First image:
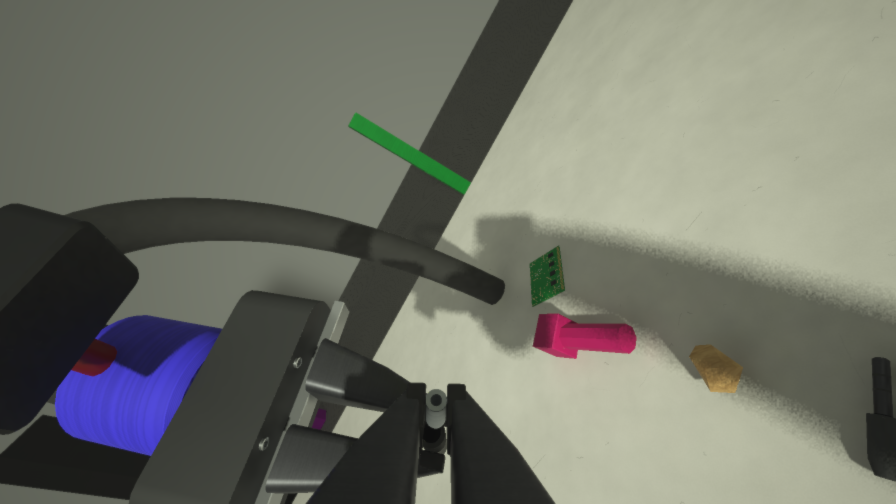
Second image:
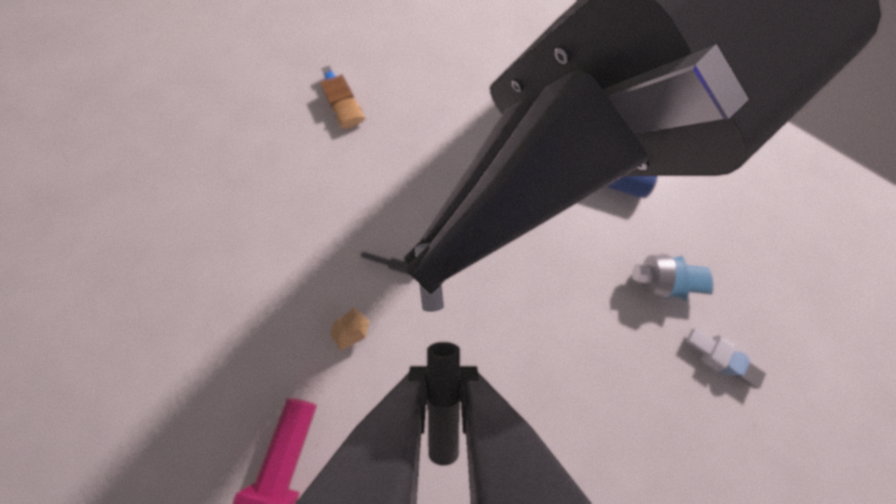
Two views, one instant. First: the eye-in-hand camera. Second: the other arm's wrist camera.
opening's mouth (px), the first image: (431, 432)
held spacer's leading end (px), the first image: (435, 417)
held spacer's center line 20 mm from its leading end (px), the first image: (436, 401)
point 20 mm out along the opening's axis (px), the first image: (428, 424)
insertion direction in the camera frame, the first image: [0.03, 0.57, 0.82]
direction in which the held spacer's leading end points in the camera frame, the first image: [-0.03, 0.64, 0.77]
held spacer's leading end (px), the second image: (433, 307)
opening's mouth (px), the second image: (443, 349)
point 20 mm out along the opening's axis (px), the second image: (443, 296)
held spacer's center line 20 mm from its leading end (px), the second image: (426, 251)
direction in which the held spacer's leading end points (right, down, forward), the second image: [0.10, 0.97, 0.21]
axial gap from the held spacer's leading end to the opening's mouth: 15.2 mm
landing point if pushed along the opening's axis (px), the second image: (433, 346)
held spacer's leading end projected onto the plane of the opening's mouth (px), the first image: (437, 424)
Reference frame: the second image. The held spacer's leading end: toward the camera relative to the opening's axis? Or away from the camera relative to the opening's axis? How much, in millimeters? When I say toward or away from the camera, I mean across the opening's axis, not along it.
away, 2.0 mm
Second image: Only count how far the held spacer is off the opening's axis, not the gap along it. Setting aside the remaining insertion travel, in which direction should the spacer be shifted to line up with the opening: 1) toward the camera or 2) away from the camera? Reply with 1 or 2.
1
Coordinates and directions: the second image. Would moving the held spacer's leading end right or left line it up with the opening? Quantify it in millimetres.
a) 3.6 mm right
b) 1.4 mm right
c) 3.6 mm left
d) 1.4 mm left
a
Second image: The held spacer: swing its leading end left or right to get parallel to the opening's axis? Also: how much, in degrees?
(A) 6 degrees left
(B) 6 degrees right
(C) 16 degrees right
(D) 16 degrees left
A
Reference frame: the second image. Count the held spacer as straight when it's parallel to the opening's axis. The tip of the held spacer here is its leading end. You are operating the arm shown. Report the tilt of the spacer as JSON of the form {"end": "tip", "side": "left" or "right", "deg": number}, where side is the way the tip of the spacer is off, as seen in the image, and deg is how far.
{"end": "tip", "side": "right", "deg": 6}
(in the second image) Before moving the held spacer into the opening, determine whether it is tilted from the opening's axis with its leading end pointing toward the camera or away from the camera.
toward
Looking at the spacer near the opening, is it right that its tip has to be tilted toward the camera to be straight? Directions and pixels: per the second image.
No
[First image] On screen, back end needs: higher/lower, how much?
Lower, 5°
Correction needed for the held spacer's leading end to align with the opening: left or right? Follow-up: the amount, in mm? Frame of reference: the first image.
left, 2.6 mm
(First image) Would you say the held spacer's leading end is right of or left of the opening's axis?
right
